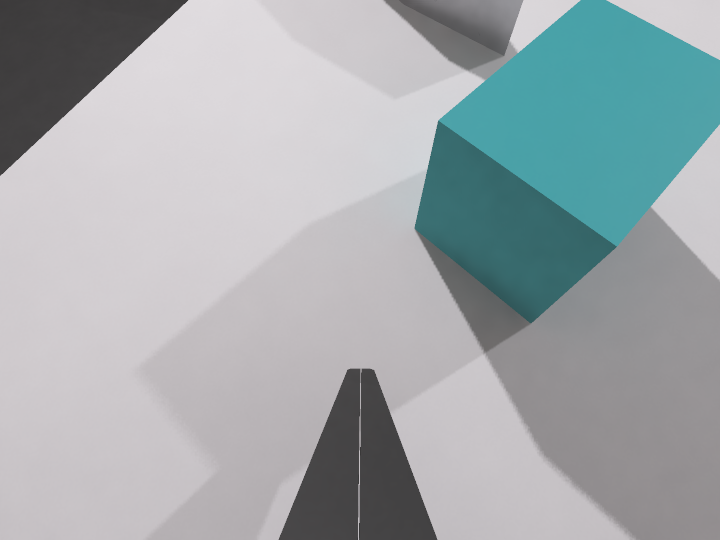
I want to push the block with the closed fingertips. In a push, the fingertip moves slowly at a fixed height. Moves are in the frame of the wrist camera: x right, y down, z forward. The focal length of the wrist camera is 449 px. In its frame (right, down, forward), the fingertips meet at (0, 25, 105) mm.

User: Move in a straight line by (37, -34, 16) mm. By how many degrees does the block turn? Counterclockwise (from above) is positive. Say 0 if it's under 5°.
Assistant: 0

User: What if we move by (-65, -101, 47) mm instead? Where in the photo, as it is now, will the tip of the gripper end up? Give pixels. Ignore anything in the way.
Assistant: (167, 44)
